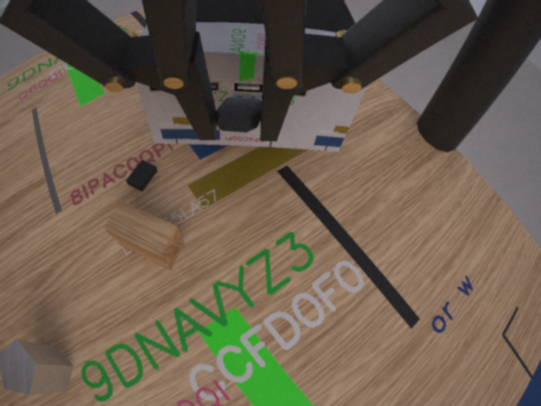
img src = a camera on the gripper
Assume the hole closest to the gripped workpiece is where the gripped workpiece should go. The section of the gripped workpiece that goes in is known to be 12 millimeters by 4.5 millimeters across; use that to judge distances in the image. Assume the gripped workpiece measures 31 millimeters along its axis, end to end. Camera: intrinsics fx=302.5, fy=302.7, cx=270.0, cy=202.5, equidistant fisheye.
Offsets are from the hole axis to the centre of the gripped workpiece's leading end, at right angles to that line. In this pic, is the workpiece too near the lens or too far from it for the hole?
Too near

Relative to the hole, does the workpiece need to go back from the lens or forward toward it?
Back from the lens, 1 mm.

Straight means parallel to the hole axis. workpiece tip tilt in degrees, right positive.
8

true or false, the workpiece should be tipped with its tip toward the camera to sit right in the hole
true
